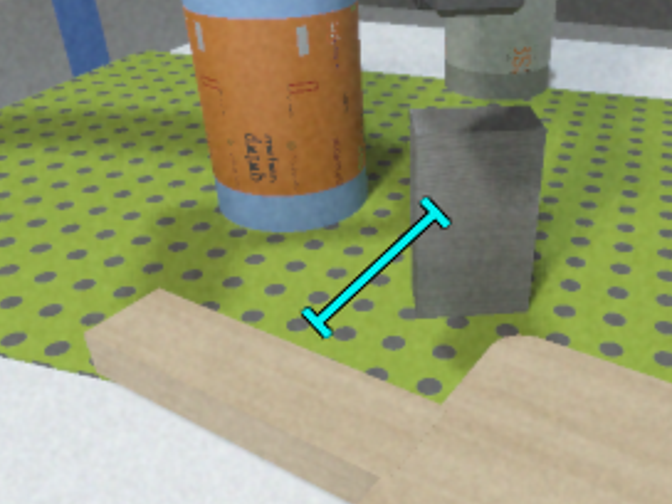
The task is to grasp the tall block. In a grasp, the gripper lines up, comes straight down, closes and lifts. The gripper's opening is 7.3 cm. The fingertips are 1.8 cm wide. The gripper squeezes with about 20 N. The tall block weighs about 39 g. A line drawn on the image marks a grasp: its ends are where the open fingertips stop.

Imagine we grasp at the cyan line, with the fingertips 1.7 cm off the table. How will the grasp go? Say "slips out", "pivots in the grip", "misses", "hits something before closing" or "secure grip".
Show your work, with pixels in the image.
Open fingertips: (316, 322) and (435, 212)
Way in: clear.
The fingers overlap it by 4.4 cm from their tips.
They meet a corner or a slope.
That's too steep for friction to hold.
Answer: slips out
